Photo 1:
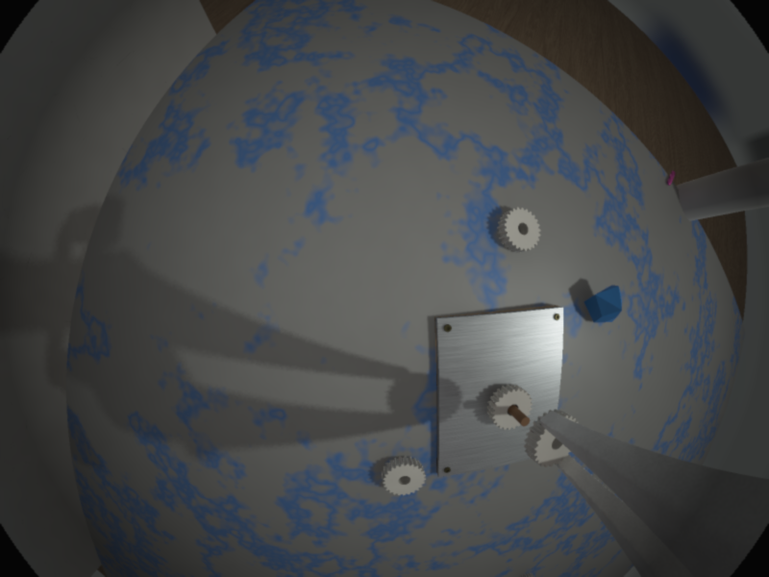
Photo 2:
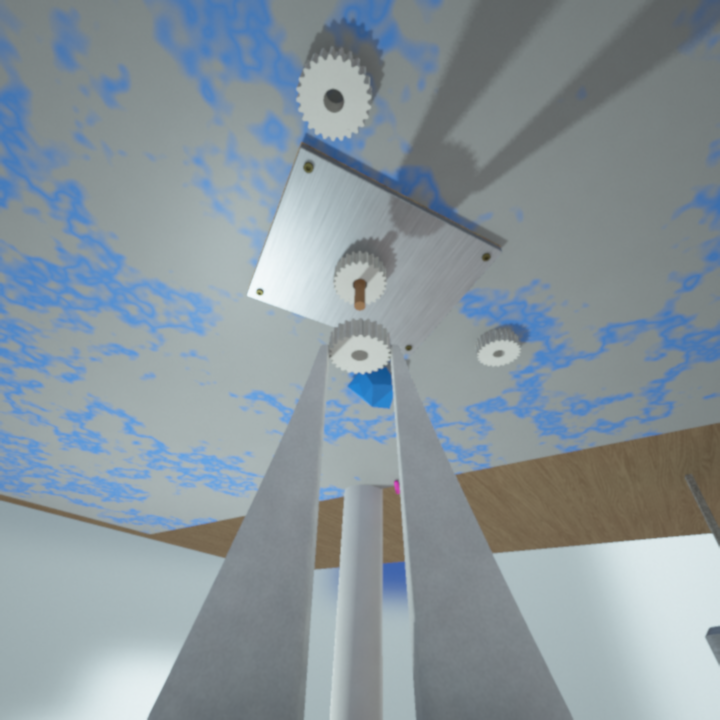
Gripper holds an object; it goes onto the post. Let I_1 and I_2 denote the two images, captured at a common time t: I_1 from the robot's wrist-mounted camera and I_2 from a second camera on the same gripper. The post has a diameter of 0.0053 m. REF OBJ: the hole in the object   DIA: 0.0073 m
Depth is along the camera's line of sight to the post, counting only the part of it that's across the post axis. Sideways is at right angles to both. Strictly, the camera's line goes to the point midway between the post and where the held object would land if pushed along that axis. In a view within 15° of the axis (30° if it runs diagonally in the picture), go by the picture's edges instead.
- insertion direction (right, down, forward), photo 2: [0.00, -0.73, 0.68]
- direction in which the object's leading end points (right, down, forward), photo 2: [0.01, -0.79, 0.61]
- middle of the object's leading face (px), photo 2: [360, 338]
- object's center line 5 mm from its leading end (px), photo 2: [359, 348]
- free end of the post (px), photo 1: [525, 421]
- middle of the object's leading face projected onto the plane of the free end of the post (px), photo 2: [360, 310]
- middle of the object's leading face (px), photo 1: [547, 434]
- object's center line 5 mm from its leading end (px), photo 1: [553, 438]
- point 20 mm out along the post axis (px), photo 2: [359, 337]
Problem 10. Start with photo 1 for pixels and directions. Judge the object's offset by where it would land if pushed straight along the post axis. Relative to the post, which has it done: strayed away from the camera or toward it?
away
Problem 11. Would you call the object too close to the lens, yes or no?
No
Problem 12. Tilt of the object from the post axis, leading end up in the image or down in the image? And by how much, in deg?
5° down
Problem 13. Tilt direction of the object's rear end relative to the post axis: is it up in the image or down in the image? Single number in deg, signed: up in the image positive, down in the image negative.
5
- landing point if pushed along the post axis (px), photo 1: [529, 418]
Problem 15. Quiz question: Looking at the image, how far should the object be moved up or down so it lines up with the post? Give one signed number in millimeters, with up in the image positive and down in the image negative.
-2 mm
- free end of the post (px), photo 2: [359, 306]
